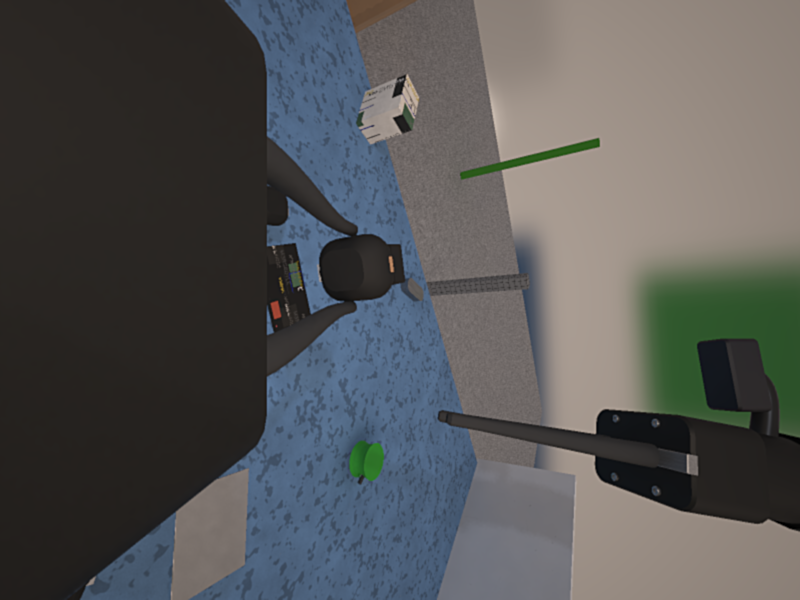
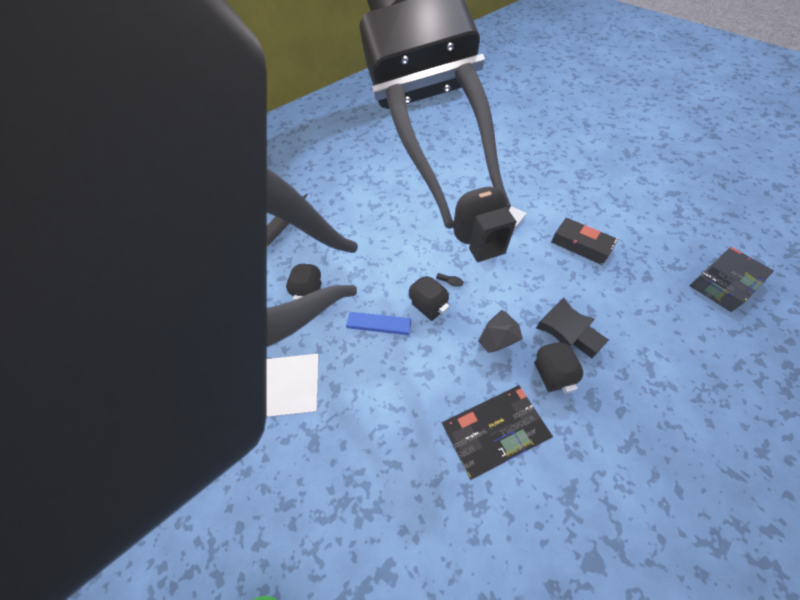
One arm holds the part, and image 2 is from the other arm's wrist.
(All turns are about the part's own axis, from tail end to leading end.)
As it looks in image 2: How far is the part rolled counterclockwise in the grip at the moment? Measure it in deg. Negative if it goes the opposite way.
-6

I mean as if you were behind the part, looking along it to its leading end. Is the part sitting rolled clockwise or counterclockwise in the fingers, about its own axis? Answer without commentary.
counterclockwise
